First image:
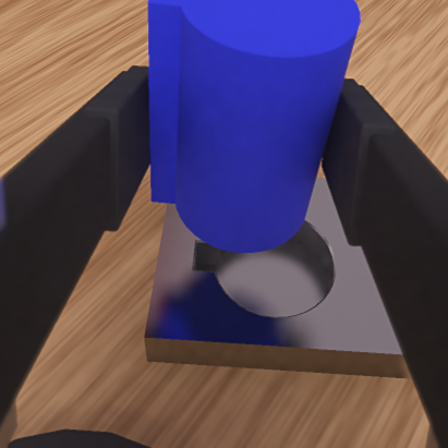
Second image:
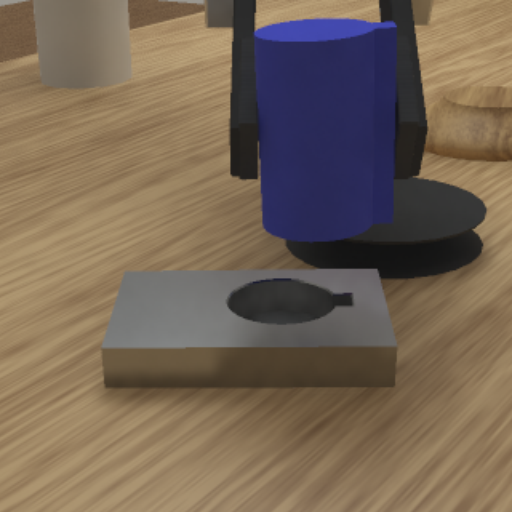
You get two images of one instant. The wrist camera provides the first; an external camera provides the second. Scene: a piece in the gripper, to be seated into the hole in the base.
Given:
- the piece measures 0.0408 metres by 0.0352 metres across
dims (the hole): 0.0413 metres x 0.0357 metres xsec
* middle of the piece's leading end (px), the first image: (241, 196)
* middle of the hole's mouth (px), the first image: (274, 260)
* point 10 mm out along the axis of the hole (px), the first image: (277, 240)
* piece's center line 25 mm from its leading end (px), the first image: (251, 128)
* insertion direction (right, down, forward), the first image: [-0.06, 0.73, 0.68]
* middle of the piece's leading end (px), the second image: (317, 221)
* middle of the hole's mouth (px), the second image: (281, 300)
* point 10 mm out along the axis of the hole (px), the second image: (281, 272)
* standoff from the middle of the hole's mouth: 27.6 mm
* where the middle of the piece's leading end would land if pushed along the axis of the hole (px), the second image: (315, 300)
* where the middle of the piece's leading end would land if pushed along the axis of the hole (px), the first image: (236, 256)

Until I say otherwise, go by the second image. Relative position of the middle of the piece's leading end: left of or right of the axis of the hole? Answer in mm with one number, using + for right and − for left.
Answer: 11.4

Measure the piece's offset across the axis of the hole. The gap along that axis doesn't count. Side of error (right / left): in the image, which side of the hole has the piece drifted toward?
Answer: Right

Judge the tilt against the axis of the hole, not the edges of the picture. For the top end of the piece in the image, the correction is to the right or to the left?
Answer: right

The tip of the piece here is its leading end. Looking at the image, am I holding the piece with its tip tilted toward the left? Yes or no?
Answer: No

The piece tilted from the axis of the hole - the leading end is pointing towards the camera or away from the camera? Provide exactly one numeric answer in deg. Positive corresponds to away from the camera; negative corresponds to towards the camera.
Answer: 0

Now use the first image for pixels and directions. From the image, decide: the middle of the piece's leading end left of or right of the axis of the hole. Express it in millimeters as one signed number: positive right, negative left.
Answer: -11.4

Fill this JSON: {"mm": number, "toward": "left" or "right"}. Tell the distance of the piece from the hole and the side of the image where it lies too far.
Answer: {"mm": 11.4, "toward": "left"}
